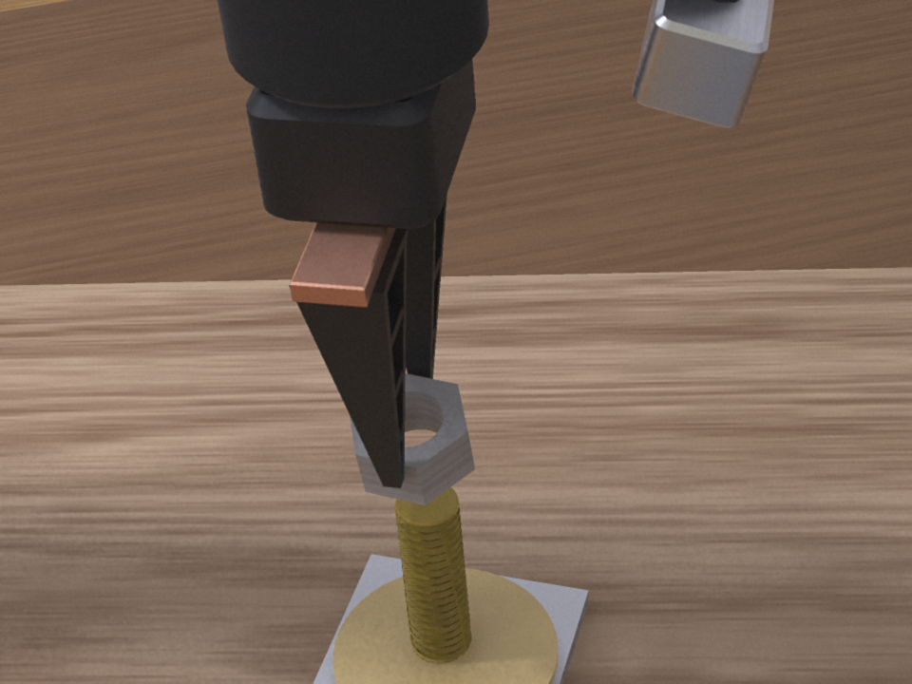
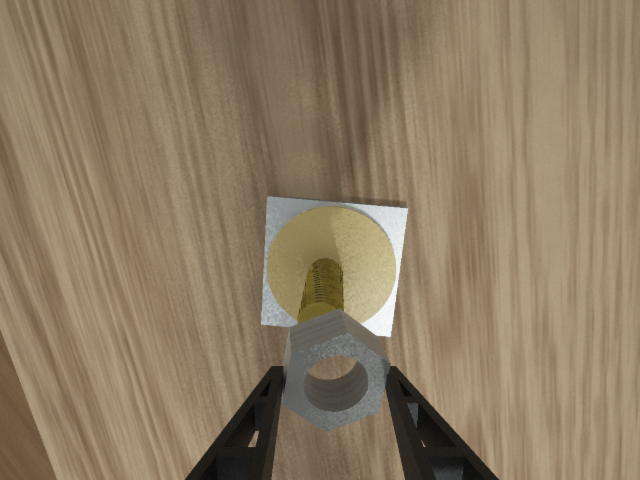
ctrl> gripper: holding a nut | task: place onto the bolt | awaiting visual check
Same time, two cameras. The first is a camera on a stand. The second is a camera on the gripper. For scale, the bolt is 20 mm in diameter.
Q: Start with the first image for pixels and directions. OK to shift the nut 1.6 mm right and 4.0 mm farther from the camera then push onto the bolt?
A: Not yet. Tilt the nut's tail end 4 degrees right and 7 degrees farther from the camera, pivoting on its leading end. Then make that move, and guide it straight on.
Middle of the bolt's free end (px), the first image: (426, 501)
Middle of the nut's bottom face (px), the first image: (416, 457)
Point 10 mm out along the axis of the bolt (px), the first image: (423, 476)
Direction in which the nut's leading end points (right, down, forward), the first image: [0.13, 0.68, 0.72]
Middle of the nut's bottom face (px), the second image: (329, 354)
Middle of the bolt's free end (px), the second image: (320, 325)
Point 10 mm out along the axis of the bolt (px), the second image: (319, 337)
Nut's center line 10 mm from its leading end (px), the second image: (333, 371)
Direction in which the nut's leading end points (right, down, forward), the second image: [-0.10, -0.29, 0.95]
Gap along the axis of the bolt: 21.9 mm
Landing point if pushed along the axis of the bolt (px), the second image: (331, 326)
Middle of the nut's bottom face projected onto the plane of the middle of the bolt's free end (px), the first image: (422, 511)
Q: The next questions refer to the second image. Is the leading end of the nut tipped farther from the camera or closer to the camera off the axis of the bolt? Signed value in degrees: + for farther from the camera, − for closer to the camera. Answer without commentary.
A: -2
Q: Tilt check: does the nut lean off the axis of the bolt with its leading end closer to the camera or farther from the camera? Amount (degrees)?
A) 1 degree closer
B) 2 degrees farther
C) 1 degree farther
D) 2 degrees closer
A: D
